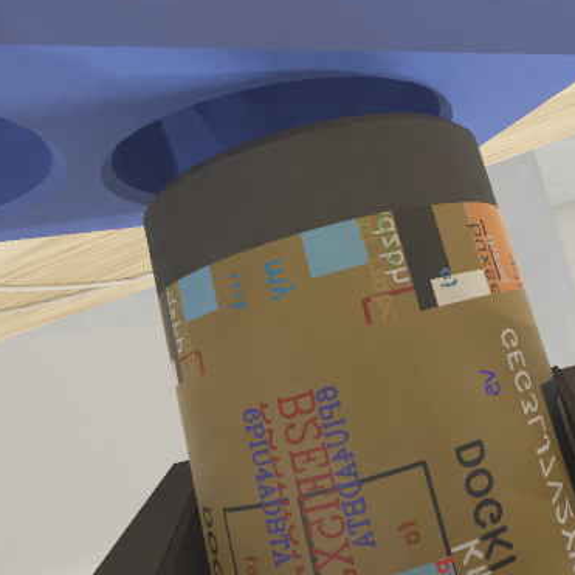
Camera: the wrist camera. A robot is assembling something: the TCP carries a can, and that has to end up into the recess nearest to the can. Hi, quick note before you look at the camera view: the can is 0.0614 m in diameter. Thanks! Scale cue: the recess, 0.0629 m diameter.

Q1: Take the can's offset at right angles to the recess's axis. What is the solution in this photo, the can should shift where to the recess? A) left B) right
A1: A
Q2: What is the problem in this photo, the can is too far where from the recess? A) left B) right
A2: B
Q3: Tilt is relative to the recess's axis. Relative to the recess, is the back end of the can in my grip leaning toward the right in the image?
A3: Yes
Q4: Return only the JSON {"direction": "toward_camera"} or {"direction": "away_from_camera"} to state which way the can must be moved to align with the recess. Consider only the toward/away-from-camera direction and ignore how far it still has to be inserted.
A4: {"direction": "away_from_camera"}
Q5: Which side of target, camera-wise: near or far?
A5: Near.
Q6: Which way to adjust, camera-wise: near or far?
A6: Far.
